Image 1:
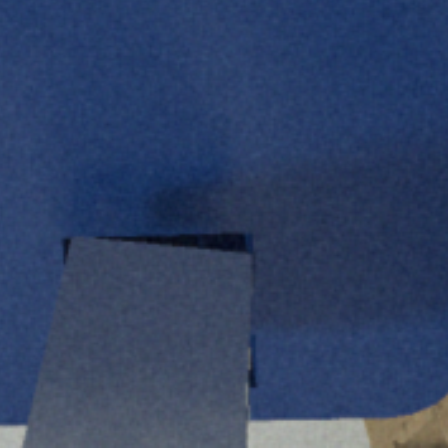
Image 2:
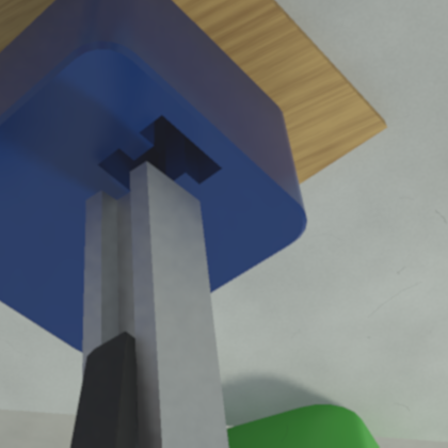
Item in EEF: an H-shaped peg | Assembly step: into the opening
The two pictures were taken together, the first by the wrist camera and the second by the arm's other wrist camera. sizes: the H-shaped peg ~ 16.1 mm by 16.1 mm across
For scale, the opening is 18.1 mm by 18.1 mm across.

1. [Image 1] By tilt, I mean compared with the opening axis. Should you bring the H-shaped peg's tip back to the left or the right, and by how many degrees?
The left, 8°
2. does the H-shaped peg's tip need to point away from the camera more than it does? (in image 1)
no
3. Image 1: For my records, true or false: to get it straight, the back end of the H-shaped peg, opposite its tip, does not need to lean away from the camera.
False
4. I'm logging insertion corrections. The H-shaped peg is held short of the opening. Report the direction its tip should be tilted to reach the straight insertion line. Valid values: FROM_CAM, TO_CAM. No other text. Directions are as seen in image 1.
TO_CAM
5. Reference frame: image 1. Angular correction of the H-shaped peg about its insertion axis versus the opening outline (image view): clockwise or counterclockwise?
counterclockwise
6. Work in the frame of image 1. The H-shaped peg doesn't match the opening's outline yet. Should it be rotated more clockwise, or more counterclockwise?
It should be rotated more counterclockwise.
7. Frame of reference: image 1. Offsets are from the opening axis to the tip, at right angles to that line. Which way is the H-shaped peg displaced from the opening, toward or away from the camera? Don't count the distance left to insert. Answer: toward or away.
toward
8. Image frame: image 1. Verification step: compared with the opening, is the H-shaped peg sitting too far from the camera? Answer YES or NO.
NO
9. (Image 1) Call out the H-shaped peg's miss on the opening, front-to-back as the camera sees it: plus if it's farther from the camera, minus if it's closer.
-4.8 mm
